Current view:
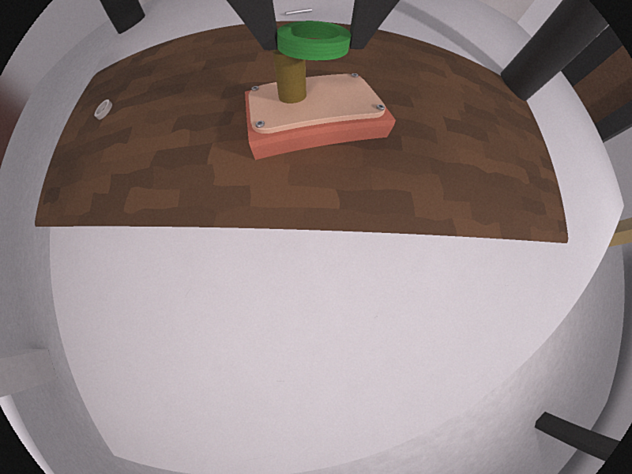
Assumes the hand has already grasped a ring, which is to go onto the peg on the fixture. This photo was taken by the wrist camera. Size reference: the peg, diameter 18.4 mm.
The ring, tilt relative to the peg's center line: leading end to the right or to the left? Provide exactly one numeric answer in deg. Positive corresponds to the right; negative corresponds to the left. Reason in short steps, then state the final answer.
Leading end at (313, 46)
10 mm back along its center line: (314, 30)
If it were straight, that would be at (313, 29)
The difference has a component of 1.3 px to the right
At about 2.0 px/mm, that's 1.3 / 2.0 = 0.6 mm
Its rear end leans asin(0.6 / 10) = 3° that way, so its leading end points to the left
Answer: -3
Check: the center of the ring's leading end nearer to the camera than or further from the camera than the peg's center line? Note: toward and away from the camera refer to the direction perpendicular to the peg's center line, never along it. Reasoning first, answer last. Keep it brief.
Leading end at (313, 46), peg at (288, 49)
Gap along the axis ≈ 4.7 mm
Pushed straight on, it lands at (313, 53)
Its miss has a component of 5.2 px nearer to the camera
Scale that way ≈ 0.55 px/mm
Offset = 5.2 / 0.55 = 9.5 mm
Answer: Nearer
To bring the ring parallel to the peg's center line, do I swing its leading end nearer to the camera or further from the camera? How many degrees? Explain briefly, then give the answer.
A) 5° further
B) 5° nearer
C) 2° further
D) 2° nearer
If it were straight, the ring would be seen about 71° from end-on
It's seen about 66° from end-on
Its rear end leans 71 - 66 = 5° nearer to the camera, so its leading end points further from the camera
Answer: B
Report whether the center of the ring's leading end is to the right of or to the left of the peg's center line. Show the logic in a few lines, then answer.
Leading end at (313, 46), peg at (288, 49)
Gap along the axis ≈ 4.7 mm
Pushed straight on, it lands at (313, 53)
Its miss has a component of 24.2 px to the right
Scale that way ≈ 1.82 px/mm
Offset = 24.2 / 1.82 = 13.3 mm
Answer: Right
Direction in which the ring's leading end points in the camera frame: [-0.09, 0.28, 0.96]
